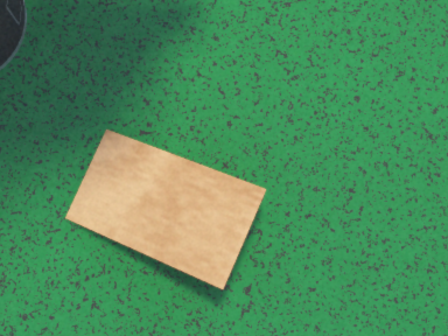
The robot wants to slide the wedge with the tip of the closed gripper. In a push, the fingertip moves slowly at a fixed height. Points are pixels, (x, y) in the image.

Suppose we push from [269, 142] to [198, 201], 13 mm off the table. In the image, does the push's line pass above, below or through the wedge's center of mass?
Through it

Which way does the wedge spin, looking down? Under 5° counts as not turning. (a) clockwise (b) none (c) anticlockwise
b
